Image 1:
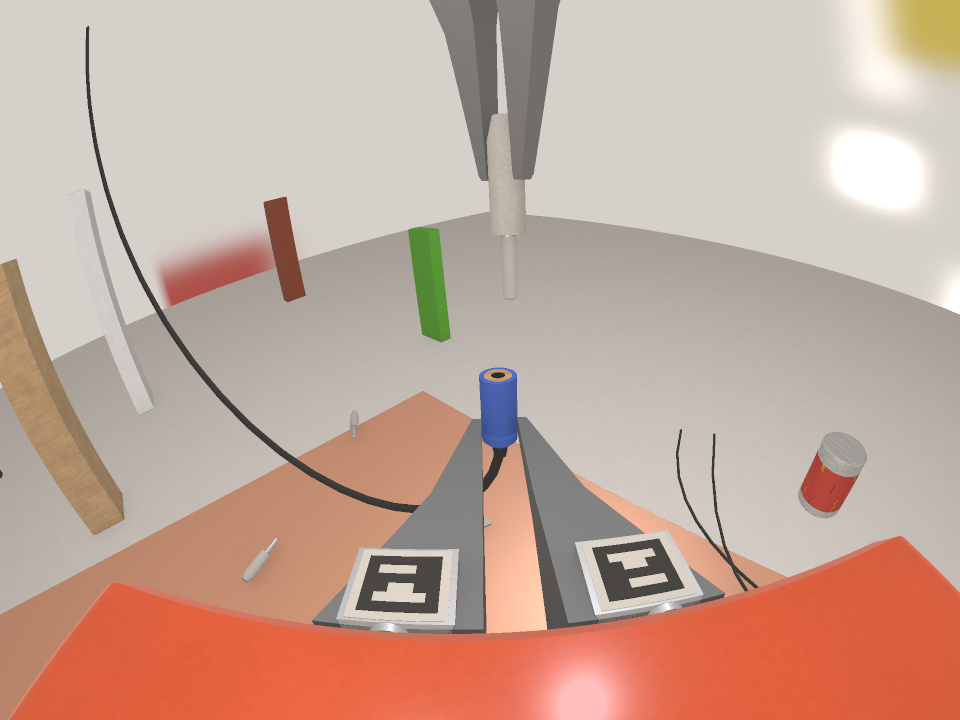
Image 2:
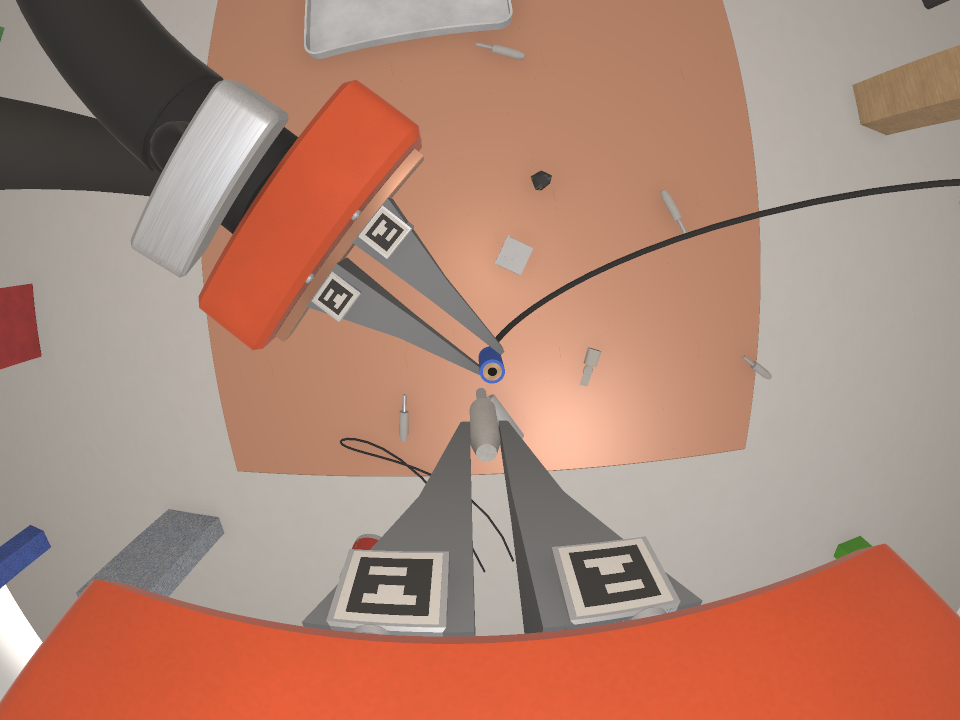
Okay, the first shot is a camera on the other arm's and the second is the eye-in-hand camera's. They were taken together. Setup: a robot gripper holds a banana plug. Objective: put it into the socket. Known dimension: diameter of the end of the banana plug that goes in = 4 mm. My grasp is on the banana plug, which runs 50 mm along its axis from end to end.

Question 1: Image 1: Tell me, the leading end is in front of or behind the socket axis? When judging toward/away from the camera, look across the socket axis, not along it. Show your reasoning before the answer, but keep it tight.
Image 1: leading end at (510, 298), socket at (497, 375)
Image 2: leading end at (480, 391), socket at (492, 371)
Let g be the gap along the axis, d the offset away from image 1's camera, and s the offset to the right in image 1
s ≈ 4.2 mm
In image 1 it looks 20.8 mm out along the axis: 0.9 g + 0.43 d - 0.01 s = 20.8
In image 2 it looks 7.1 mm out along the axis: 0.32 g + 0.77 d + 0.55 s = 7.1
Solving: g = 25.2 mm, d = -4.2 mm
Final answer: In front
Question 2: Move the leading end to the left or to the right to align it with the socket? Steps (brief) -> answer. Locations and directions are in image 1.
Leading end at (510, 298), socket at (497, 375)
Gap along the axis ≈ 25.2 mm
Pushed straight in, it lands at (512, 381)
Its miss has a component of 14.0 px to the right
Scale that way ≈ 3.32 px/mm
Offset = 14.0 / 3.32 = 4.2 mm
Final answer: Left
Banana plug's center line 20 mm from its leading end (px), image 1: (508, 225)
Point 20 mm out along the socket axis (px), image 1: (495, 312)
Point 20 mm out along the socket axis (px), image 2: (495, 387)
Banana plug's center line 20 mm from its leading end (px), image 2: (482, 412)
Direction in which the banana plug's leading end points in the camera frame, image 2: [-0.03, -0.29, 0.96]
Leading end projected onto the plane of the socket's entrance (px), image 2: (479, 371)
